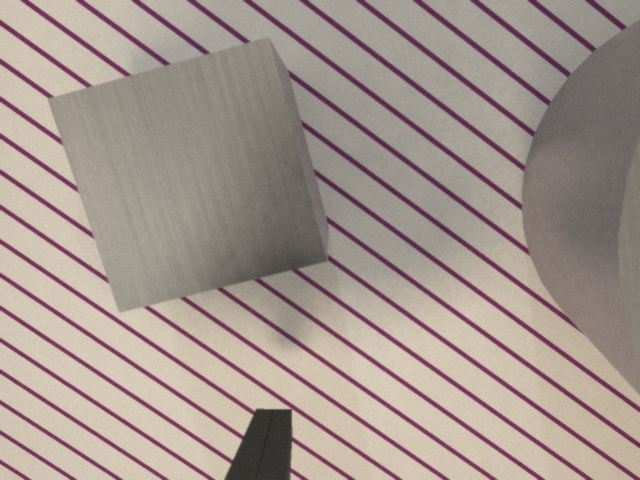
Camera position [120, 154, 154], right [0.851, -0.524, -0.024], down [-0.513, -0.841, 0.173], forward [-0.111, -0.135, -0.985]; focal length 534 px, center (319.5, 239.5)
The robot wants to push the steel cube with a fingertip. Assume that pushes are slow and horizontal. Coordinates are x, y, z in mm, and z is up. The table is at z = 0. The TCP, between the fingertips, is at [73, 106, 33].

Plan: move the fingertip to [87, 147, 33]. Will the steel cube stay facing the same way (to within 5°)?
Yes.

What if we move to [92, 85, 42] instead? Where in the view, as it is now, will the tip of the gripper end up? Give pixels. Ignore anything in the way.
[389, 472]

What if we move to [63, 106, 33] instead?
[239, 440]

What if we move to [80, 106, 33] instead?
[296, 407]

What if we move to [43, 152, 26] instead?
[77, 319]

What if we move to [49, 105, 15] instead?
[210, 429]

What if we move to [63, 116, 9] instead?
[234, 365]

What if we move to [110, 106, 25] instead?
[401, 335]
